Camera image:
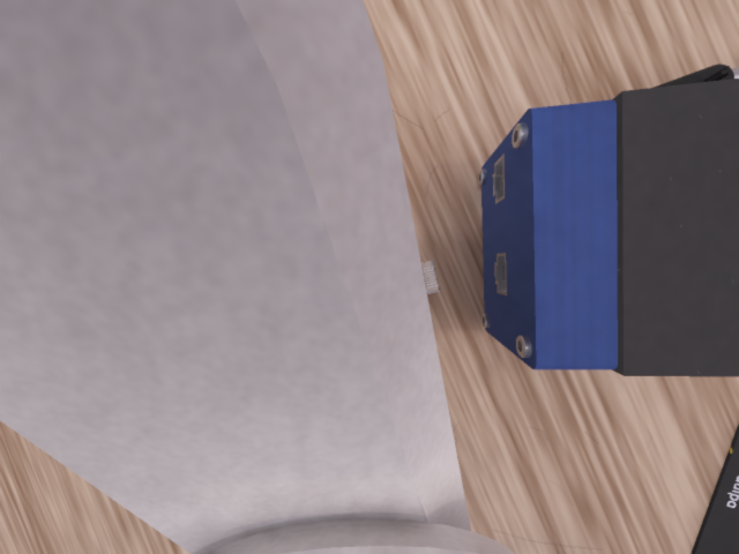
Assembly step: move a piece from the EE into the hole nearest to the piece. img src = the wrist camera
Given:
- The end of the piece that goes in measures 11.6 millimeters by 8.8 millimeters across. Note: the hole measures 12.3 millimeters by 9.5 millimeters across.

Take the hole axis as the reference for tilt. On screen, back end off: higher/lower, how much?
Lower, 12°
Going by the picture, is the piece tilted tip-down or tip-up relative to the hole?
tip-up
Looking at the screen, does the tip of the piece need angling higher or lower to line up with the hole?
Lower
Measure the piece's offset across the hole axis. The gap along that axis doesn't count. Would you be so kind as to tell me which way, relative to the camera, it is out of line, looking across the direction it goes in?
Away from the camera
